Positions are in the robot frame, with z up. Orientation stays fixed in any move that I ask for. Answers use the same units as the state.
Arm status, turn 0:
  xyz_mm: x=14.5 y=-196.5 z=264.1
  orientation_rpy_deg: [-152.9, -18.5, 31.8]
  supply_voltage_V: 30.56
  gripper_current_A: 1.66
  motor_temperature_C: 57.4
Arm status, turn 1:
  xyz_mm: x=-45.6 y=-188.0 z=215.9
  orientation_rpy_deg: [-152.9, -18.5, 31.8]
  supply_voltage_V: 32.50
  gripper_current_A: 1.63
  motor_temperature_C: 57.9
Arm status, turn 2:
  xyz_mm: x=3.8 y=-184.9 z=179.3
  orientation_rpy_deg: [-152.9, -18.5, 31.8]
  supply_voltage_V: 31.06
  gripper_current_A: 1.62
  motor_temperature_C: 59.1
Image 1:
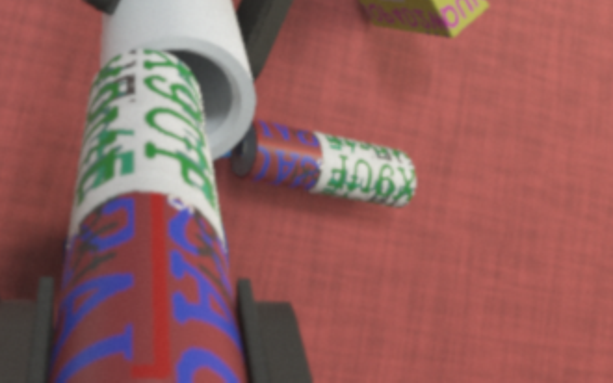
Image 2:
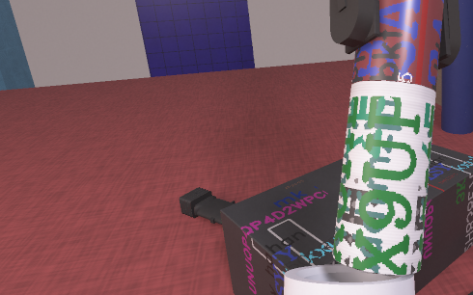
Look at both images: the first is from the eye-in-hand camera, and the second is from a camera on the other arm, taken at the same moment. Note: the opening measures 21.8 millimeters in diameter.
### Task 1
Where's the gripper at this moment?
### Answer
x=3.8 y=-184.9 z=179.3
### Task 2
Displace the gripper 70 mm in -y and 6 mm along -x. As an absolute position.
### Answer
x=-2.2 y=-254.9 z=179.3
